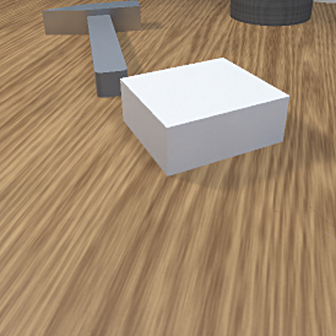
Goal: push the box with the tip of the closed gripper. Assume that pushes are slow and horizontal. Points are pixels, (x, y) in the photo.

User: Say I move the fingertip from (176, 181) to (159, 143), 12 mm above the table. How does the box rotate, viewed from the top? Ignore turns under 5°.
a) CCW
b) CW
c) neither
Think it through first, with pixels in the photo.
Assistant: In the photo, it goes mostly up.
The center of mass is at (199, 109).
The push's line passes left of the center of mass.
Pushing up, left of the center of mass, turns it clockwise.
Answer: b
